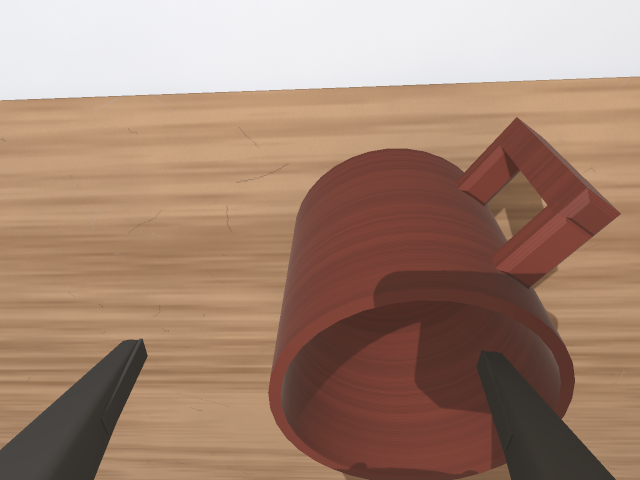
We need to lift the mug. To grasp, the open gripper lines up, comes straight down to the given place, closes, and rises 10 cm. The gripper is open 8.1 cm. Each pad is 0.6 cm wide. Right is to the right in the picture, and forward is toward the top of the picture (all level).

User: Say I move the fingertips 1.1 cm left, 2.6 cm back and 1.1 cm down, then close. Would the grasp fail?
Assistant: No.

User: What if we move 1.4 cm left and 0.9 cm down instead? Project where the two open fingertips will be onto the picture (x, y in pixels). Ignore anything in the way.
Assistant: (106, 319) and (416, 329)

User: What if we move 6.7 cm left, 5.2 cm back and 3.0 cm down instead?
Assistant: (26, 378) and (244, 386)

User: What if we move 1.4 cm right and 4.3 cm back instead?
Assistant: (223, 449) and (499, 460)

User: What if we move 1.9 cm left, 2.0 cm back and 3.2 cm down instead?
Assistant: (138, 315) and (384, 323)

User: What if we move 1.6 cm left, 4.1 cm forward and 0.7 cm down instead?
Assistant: (40, 181) and (431, 190)

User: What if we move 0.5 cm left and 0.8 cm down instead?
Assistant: (136, 323) and (449, 333)
